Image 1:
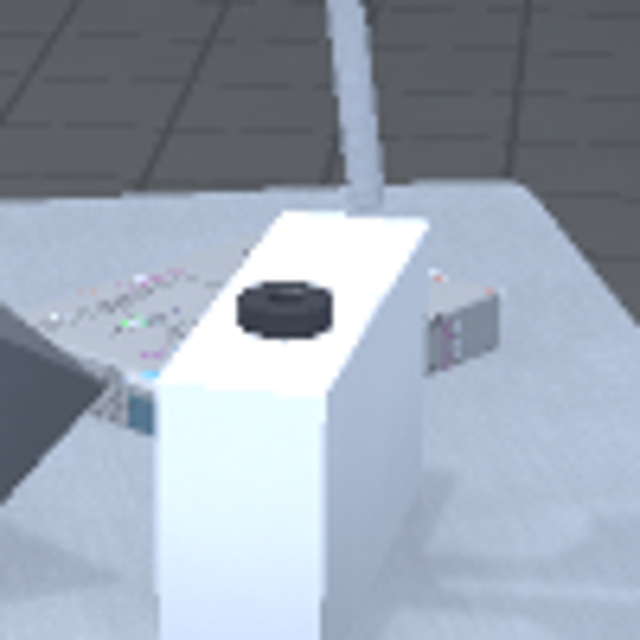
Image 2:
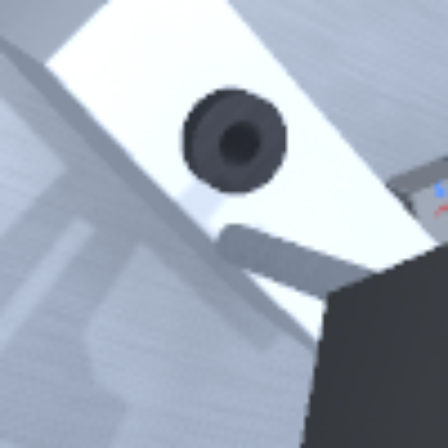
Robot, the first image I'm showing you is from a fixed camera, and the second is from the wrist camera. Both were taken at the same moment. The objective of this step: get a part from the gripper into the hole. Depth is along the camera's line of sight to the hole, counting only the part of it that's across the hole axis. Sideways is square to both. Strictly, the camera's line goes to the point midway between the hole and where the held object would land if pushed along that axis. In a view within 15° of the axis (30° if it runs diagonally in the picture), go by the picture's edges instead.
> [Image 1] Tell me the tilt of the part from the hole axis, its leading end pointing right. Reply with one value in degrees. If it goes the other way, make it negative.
+8

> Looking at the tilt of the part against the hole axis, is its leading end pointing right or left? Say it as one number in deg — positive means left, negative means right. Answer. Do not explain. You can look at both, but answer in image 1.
-8

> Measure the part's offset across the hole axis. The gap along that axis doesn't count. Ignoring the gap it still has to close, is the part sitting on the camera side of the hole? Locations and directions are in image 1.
Yes

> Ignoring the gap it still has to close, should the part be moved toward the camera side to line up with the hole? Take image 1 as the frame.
No

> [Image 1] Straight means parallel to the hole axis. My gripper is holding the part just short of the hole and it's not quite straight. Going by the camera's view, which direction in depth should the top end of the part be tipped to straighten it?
Toward the camera

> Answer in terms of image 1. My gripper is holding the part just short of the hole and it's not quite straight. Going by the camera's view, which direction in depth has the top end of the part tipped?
Away from the camera

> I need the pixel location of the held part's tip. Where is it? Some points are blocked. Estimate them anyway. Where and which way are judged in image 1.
(367, 206)

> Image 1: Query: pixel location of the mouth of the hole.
(286, 296)

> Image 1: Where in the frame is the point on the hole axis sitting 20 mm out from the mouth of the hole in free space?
(287, 185)

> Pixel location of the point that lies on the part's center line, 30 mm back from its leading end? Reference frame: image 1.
(348, 29)

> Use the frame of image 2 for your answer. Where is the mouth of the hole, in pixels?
(241, 144)

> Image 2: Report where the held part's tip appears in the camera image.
(230, 241)

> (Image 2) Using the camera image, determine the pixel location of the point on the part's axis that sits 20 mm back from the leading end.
(311, 272)

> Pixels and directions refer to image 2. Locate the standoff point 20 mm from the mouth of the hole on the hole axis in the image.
(299, 174)

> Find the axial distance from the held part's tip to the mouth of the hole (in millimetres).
17.1 mm

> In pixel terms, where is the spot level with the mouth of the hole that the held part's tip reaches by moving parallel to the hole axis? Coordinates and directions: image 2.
(185, 210)

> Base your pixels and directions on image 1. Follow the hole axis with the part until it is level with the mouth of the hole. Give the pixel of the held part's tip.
(365, 301)

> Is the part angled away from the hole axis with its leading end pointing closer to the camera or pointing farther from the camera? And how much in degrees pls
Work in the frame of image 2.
Closer, 4°

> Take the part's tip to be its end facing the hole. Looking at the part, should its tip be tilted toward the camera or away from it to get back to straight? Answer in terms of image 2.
away
